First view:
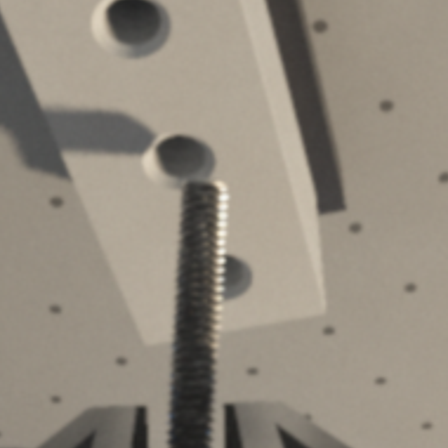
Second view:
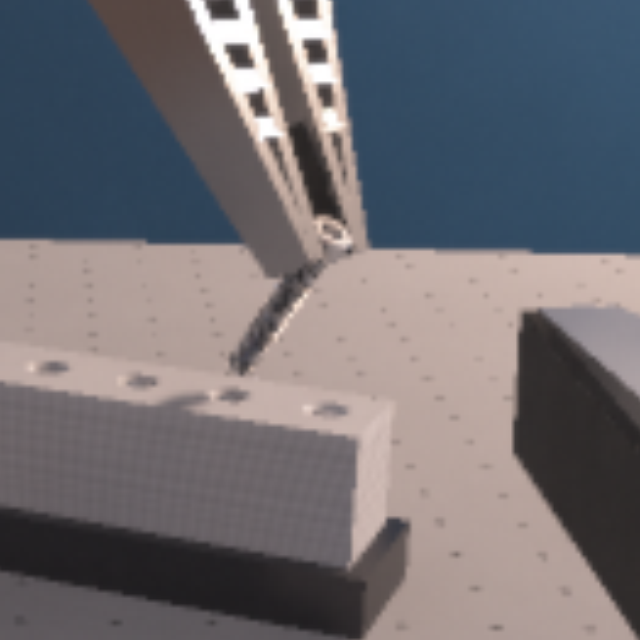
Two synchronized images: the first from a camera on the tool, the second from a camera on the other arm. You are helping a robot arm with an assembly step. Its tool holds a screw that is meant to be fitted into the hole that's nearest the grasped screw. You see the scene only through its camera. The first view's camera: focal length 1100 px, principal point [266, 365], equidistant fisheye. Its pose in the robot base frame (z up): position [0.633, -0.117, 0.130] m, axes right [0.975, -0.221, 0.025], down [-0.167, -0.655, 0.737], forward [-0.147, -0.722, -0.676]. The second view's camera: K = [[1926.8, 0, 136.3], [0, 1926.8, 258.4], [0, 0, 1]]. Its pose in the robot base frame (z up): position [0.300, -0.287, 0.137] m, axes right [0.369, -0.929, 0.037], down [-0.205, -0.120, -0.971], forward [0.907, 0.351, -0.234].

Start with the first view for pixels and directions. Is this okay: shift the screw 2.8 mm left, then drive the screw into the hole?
Not yet. Swing the screw's tail end 33 degrees toward the camera, pivoting on its tip. Then make that move, and slide it straight in.
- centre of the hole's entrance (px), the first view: [179, 161]
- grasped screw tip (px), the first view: [204, 184]
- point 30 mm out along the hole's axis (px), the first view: [168, 366]
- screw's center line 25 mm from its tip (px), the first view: [190, 422]
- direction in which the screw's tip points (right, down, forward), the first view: [0.04, -0.98, 0.17]
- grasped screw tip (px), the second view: [238, 367]
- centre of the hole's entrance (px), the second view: [230, 395]
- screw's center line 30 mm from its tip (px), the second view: [322, 245]
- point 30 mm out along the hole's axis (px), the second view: [238, 229]
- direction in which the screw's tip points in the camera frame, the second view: [-0.44, 0.71, 0.54]
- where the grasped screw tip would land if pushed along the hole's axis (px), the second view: [237, 391]
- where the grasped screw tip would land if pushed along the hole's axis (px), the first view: [205, 159]
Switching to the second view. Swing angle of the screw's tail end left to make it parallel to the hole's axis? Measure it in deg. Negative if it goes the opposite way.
26
